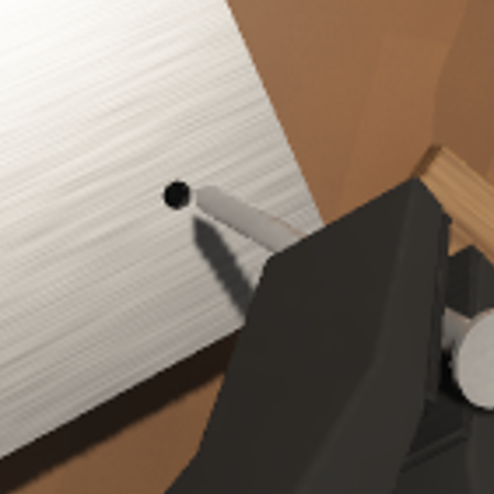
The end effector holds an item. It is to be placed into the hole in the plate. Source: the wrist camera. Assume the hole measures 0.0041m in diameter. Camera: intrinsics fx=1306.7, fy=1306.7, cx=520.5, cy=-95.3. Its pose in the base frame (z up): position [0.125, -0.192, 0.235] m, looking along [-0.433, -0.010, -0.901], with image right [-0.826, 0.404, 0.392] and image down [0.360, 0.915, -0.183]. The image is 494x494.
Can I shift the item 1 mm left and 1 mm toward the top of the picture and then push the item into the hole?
Not yet. That move goes the wrong way. Tilt the item's back end 9 degrees left and 9 degrees toward the top of the picture, pivoting on its tip. Move the item 1 mm left and 1 mm toward the bottom of the picture. Then guide it straight in.

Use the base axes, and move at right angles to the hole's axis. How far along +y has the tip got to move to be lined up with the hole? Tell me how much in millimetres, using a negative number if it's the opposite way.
0

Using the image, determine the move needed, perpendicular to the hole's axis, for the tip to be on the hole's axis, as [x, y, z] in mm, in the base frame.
[0.9, 0.3, 0.0]

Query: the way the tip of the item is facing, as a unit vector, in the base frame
[0.08, -0.22, -0.97]

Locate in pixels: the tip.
(196, 191)

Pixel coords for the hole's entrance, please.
(177, 195)

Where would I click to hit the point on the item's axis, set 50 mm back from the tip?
(347, 276)

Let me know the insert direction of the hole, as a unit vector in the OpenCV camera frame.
[-0.39, 0.18, 0.90]

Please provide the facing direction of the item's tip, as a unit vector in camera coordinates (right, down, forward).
[-0.53, 0.01, 0.85]

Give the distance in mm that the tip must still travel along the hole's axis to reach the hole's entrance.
Unclear from nearly end-on: probably 1 to 22 mm. A look from the side would help.

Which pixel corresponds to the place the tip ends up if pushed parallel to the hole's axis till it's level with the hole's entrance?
(182, 190)

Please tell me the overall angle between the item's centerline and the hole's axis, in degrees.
13 degrees
